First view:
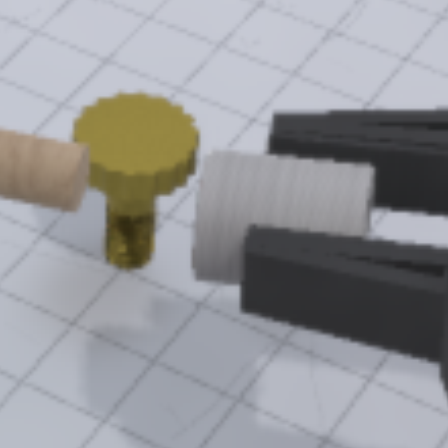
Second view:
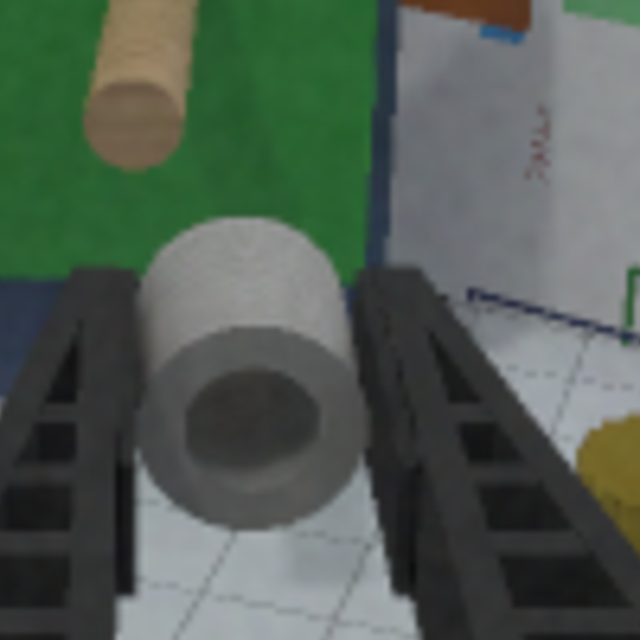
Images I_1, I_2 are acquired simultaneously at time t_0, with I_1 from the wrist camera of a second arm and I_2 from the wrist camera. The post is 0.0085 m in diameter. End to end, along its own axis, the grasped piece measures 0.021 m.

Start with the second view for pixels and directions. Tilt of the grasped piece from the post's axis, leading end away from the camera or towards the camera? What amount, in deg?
4° away
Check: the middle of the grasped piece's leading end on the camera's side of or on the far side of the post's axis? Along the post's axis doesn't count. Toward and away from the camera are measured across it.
far side
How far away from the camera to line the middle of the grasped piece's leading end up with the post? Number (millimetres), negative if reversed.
-9.6
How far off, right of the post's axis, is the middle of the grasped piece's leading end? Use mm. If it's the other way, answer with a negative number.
10.5
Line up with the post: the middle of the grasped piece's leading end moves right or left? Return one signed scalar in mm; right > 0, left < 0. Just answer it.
-10.5
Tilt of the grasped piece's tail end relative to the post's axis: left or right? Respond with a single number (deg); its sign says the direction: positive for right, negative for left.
4
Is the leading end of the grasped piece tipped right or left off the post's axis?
left
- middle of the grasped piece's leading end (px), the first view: (202, 214)
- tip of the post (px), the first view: (81, 179)
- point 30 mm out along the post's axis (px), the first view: (321, 229)
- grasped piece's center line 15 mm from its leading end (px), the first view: (320, 228)
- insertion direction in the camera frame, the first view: [-0.96, -0.20, 0.21]
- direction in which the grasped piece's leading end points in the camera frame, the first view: [-0.97, -0.12, 0.20]
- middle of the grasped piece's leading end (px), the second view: (239, 311)
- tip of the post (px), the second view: (133, 124)
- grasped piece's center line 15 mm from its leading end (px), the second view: (248, 394)
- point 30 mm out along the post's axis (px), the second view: (106, 285)
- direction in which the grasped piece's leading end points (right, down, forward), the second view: [0.00, -0.40, 0.92]
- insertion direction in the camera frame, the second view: [0.07, -0.45, 0.89]
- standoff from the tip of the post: 13.8 mm
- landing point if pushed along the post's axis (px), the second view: (243, 237)
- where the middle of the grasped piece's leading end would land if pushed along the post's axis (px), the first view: (99, 193)
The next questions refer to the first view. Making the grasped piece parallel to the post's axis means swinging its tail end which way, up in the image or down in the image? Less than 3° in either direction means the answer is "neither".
down
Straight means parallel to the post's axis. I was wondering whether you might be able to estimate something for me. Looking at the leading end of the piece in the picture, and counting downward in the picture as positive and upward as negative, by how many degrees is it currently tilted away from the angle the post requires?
+5°
